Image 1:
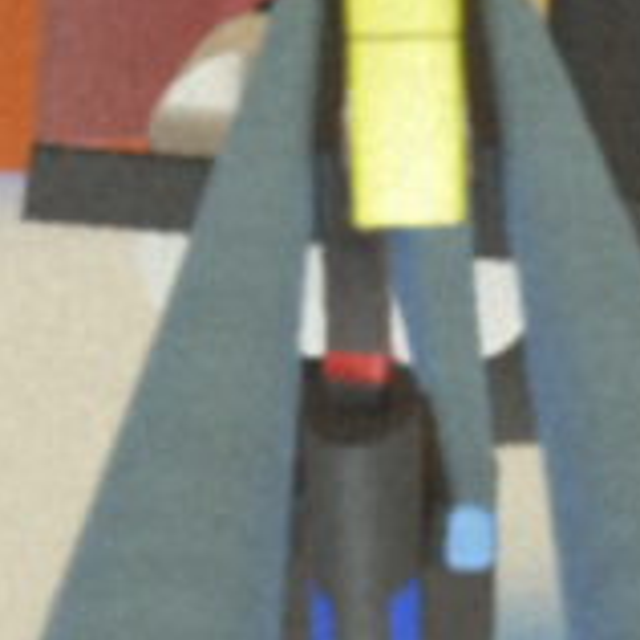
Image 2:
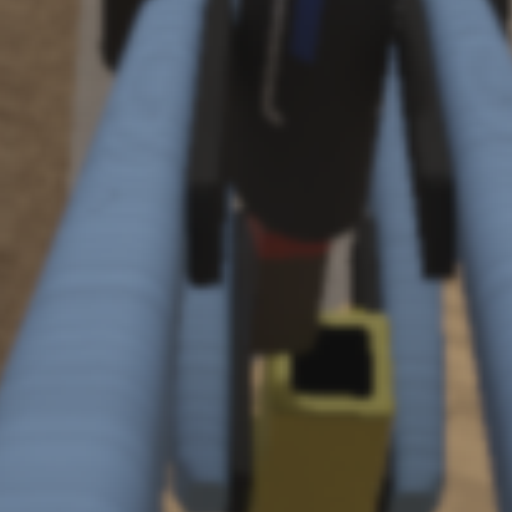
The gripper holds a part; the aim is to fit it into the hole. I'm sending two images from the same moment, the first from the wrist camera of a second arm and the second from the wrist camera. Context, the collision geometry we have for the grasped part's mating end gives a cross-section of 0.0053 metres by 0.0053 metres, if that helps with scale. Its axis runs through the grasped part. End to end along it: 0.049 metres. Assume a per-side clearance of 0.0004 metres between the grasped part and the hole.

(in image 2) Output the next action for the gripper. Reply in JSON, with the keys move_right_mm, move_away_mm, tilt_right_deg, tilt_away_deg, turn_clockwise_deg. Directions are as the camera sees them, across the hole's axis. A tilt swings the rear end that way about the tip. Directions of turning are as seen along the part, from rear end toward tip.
{"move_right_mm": 4.8, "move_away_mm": 1.3, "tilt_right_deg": 1, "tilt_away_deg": -7, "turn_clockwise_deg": 11}

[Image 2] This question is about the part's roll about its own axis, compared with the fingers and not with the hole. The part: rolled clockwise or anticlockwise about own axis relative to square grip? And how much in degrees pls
Anticlockwise, 12°
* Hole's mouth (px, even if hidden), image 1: [408, 195]
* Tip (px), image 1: [355, 225]
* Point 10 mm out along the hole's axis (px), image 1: [411, 293]
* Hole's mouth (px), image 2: [332, 359]
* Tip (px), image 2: [272, 336]
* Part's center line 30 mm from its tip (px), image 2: [317, 18]
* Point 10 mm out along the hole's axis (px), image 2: [347, 276]
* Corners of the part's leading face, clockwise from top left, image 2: [243, 319], [291, 314], [303, 353], [253, 358]
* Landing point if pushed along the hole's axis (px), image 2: [268, 362]
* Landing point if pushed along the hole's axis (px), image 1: [353, 193]
